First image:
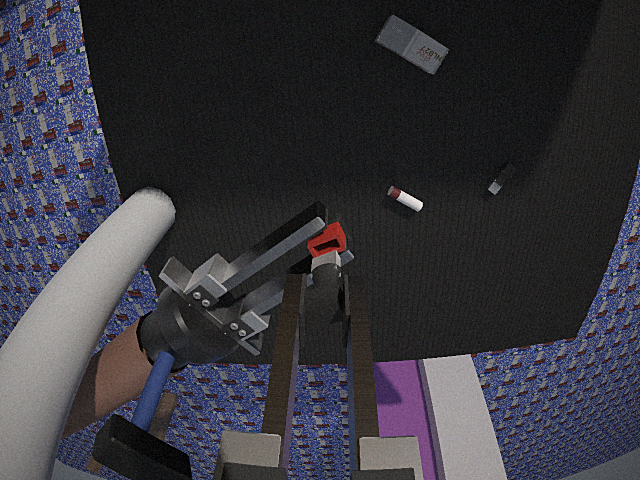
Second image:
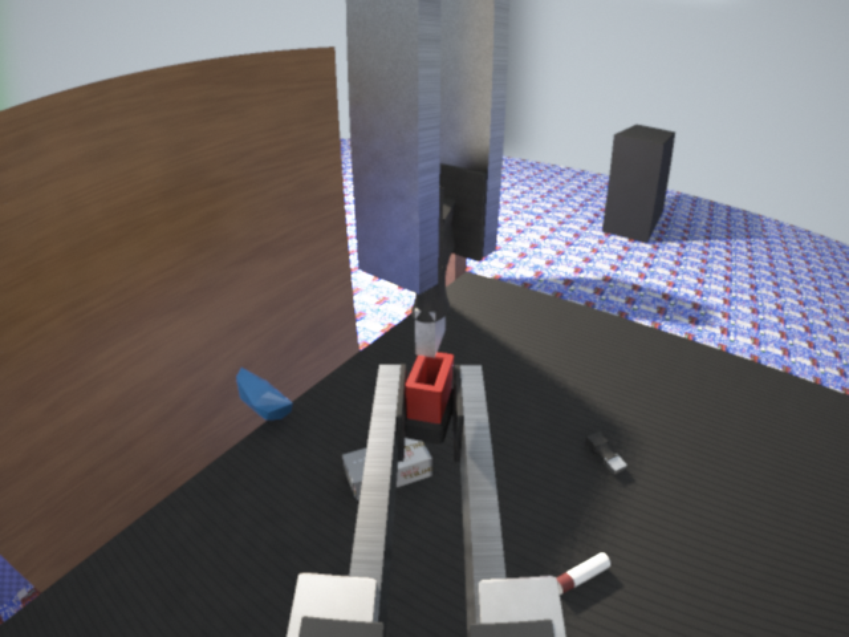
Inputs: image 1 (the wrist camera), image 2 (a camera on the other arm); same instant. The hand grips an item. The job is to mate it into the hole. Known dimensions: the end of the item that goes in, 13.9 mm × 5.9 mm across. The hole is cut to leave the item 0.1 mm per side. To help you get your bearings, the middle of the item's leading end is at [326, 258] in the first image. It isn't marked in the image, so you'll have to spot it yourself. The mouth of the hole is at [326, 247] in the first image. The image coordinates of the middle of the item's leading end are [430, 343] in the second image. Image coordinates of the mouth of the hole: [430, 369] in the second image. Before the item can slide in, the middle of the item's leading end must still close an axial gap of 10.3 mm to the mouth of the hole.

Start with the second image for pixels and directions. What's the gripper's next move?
It's lined up and straight, so slide it straight in.
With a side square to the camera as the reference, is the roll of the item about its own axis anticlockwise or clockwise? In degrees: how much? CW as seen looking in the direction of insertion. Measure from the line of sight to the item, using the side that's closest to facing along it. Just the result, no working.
13 deg clockwise
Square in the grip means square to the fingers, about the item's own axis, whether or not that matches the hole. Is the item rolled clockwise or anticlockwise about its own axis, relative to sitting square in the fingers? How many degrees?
26 deg anticlockwise
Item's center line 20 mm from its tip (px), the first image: [325, 281]
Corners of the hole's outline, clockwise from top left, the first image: [312, 247], [336, 239], [340, 247], [317, 256]
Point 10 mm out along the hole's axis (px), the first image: [326, 257]
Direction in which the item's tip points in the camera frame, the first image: [0.04, -0.53, 0.85]
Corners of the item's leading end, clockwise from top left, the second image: [427, 330], [444, 333], [434, 357], [416, 355]
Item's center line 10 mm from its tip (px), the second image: [430, 316]
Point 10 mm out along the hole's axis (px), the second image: [430, 344]
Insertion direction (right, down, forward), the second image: [0.00, 0.85, 0.53]
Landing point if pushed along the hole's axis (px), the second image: [430, 369]
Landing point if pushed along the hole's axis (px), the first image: [326, 247]
